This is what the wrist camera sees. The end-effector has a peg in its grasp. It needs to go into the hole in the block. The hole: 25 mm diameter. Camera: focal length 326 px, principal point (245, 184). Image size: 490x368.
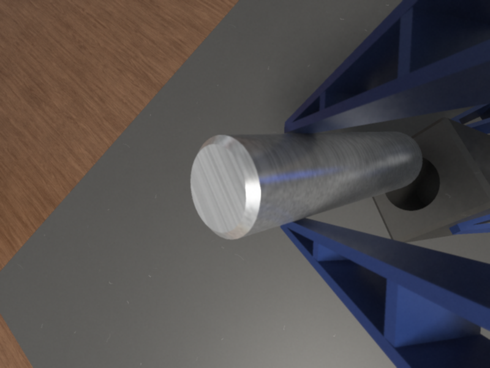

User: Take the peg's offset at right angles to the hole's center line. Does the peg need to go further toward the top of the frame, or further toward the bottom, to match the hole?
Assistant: Further toward the bottom

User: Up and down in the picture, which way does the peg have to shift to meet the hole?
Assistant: Down

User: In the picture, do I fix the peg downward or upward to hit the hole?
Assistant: Fix it downward in the picture.

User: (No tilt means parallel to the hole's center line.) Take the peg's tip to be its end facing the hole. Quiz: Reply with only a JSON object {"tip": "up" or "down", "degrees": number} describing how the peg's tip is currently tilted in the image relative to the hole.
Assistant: {"tip": "up", "degrees": 8}

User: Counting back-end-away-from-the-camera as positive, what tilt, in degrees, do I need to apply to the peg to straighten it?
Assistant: 6 degrees

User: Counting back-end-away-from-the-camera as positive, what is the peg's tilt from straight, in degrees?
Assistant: -6 degrees

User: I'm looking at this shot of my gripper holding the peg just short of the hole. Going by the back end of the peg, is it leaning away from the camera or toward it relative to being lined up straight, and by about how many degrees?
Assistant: Toward the camera, 6°

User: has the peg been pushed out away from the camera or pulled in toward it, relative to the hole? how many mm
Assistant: pushed out away from the camera, 2 mm
